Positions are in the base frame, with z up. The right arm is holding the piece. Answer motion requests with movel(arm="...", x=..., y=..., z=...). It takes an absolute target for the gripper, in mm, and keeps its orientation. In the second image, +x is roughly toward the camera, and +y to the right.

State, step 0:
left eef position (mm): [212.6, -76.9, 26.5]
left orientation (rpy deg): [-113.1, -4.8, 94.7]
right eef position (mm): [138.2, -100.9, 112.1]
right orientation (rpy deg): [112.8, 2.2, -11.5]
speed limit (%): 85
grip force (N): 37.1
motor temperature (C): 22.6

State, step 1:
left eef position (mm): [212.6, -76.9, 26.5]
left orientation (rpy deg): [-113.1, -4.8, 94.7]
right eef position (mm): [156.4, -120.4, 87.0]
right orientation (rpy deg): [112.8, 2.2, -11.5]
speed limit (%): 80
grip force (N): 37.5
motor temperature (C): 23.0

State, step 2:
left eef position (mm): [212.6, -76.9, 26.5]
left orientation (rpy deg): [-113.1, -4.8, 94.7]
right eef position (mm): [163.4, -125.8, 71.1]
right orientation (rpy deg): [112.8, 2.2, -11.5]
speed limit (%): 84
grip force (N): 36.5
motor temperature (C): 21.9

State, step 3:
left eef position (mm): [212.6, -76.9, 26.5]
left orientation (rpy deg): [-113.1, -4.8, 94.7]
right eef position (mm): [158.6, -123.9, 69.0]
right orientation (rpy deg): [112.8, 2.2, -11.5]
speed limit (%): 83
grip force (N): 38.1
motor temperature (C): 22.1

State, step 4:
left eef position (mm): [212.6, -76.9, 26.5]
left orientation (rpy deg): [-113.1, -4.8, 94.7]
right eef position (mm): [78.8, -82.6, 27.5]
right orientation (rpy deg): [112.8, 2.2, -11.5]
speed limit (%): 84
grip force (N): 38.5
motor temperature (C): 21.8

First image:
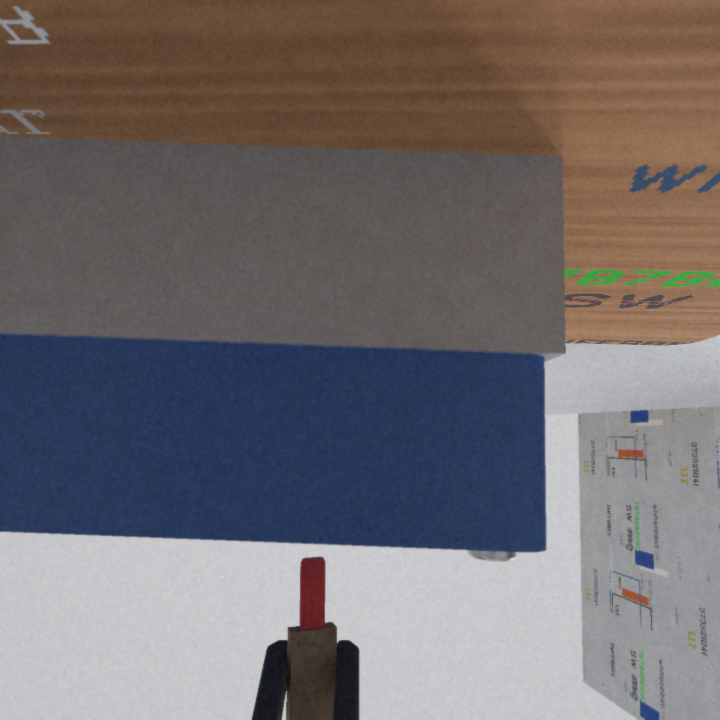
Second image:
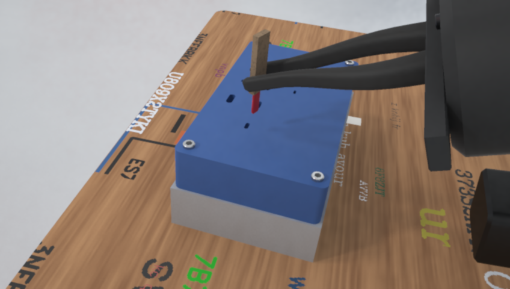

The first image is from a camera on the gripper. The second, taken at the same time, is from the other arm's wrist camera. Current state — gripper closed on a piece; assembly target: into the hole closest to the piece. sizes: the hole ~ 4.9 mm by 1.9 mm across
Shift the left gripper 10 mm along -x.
movel(arm="left", x=202.6, y=-76.9, z=26.5)

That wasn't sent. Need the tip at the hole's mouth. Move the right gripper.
movel(arm="right", x=76.6, y=-85.7, z=17.6)
